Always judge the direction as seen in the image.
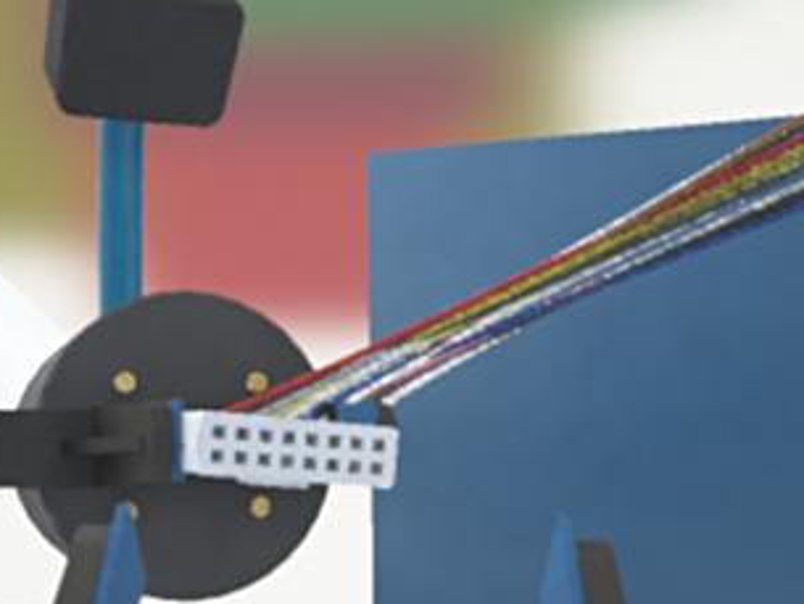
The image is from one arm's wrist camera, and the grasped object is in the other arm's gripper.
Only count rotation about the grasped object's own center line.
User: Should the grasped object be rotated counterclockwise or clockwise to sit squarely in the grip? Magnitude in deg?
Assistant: 5.5° counterclockwise
